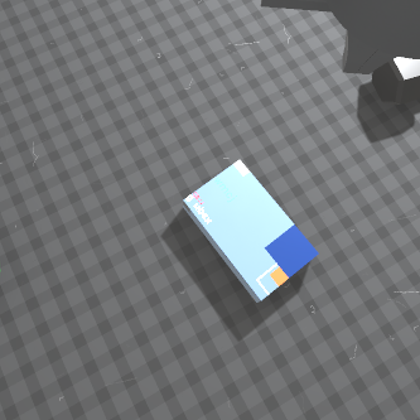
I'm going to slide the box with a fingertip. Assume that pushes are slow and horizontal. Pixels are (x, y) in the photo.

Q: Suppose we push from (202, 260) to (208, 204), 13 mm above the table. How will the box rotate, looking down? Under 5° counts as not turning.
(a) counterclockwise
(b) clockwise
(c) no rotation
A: b
